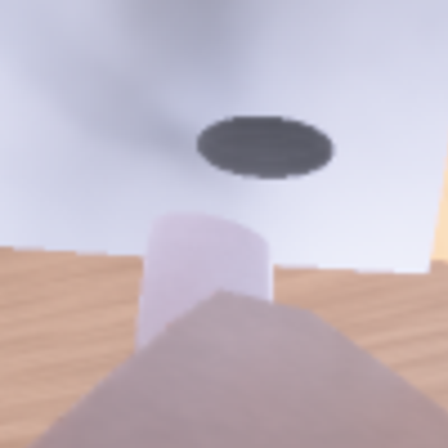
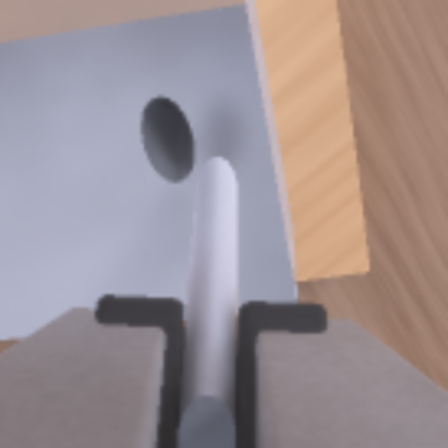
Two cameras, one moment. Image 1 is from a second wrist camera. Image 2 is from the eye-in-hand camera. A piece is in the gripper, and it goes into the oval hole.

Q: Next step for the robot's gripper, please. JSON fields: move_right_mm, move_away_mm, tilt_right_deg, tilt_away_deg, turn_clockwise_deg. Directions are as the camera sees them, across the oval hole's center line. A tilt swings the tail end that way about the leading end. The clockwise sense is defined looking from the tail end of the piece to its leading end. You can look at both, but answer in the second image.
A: {"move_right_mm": -4.8, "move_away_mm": -2.1, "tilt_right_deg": 0, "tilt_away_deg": 0, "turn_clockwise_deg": -12}
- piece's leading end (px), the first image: (210, 240)
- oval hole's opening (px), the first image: (265, 147)
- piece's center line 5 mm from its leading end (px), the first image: (208, 283)
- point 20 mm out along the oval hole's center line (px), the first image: (267, 320)
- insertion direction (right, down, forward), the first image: [-0.01, -0.48, 0.88]
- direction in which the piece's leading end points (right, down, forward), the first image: [-0.01, -0.48, 0.88]
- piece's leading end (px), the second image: (216, 196)
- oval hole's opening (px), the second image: (168, 140)
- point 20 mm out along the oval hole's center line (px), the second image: (151, 269)
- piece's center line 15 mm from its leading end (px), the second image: (212, 301)
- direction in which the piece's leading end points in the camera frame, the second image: [-0.01, -0.48, 0.88]
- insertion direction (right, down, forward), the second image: [-0.01, -0.48, 0.88]
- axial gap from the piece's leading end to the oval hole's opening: 0.0056 m
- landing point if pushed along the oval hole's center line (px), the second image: (217, 164)
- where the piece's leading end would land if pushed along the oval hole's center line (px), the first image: (212, 196)
